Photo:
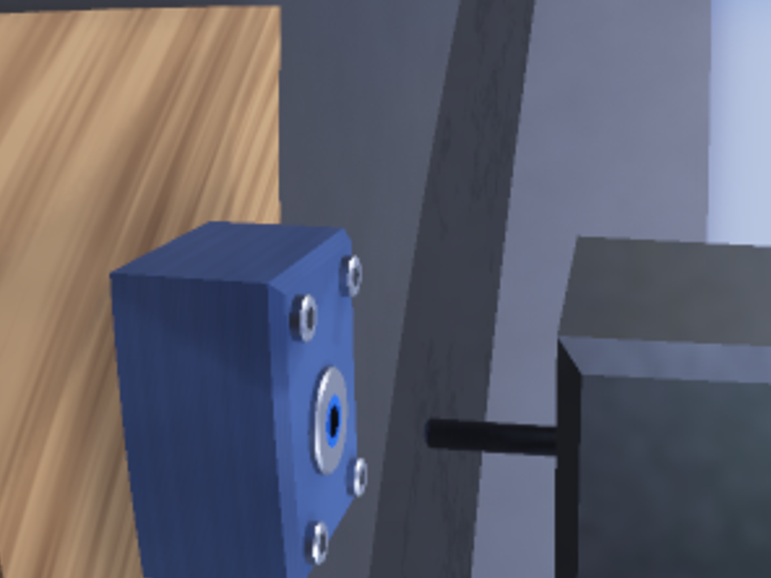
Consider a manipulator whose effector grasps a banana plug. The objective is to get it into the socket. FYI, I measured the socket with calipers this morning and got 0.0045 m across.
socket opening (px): (333, 421)
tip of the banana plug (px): (425, 432)
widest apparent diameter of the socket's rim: 34 px
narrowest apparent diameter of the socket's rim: 9 px
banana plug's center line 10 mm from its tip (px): (501, 438)
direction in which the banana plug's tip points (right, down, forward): [-1.00, -0.05, -0.02]
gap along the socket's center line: 12 mm
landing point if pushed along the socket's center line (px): (335, 425)
